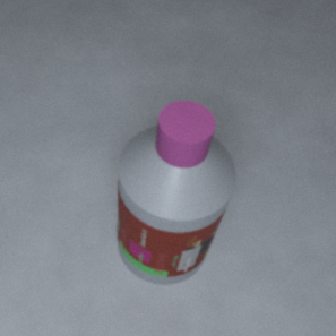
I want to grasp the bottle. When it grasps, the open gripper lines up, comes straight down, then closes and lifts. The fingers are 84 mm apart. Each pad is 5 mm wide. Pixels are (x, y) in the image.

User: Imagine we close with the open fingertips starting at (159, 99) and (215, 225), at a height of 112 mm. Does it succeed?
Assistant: Yes.
